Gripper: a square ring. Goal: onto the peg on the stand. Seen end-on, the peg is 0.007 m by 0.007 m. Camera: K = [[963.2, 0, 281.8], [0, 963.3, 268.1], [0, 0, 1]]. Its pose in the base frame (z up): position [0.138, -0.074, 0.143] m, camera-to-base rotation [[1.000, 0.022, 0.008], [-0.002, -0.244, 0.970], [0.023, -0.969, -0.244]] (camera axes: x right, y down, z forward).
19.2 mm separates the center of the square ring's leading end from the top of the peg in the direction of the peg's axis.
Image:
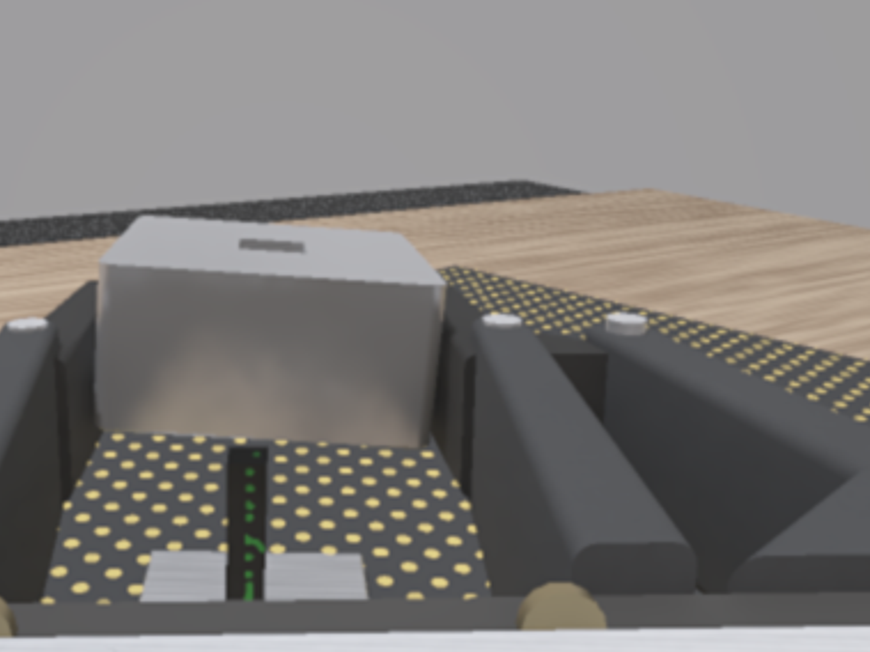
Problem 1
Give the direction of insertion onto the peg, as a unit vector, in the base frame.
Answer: [0.00, 0.00, -1.00]
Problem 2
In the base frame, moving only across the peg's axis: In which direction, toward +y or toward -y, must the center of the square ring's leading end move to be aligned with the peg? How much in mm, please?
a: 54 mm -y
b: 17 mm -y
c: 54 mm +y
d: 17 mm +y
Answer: d
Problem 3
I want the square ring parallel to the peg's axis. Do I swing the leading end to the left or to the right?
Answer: right
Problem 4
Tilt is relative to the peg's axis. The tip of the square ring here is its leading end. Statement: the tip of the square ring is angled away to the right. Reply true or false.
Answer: false
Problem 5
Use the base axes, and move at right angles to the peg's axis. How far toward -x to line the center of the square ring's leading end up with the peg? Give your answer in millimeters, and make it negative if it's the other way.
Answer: 2
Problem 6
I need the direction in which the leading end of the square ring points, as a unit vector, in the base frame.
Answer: [-0.05, -0.06, -1.00]
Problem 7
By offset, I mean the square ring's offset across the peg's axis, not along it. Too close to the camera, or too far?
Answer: Too close.
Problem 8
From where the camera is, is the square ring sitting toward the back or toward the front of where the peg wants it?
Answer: front
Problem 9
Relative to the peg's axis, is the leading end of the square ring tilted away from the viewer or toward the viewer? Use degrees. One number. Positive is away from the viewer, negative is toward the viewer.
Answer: -3.3
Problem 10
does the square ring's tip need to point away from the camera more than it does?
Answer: yes
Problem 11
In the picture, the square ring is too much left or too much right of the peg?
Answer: Too much right
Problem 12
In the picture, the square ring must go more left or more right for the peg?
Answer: More left
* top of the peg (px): [247, 455]
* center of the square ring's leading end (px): [262, 387]
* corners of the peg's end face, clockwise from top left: [228, 446], [268, 447], [267, 464], [226, 463]
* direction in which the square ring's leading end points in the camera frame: [-0.07, 0.98, 0.19]
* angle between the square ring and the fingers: 90.3°
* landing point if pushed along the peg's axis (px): [260, 504]
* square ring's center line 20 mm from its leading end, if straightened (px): [265, 257]
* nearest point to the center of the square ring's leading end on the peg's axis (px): [249, 349]
